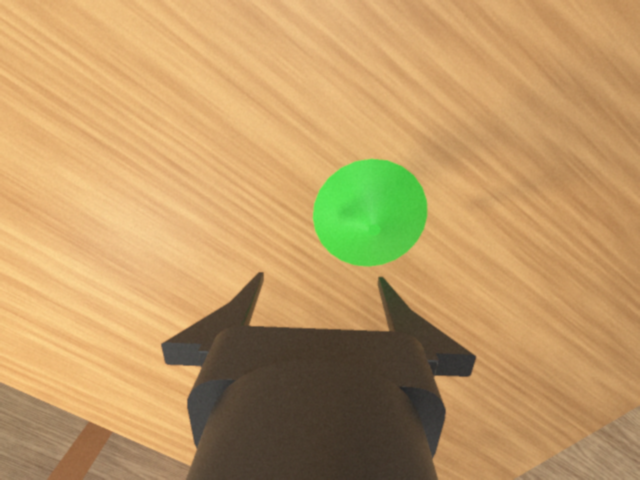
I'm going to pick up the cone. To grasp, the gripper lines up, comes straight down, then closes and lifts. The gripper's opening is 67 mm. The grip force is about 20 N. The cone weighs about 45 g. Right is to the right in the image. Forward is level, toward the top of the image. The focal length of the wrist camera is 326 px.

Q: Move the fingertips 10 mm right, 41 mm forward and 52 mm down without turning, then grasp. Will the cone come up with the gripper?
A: No
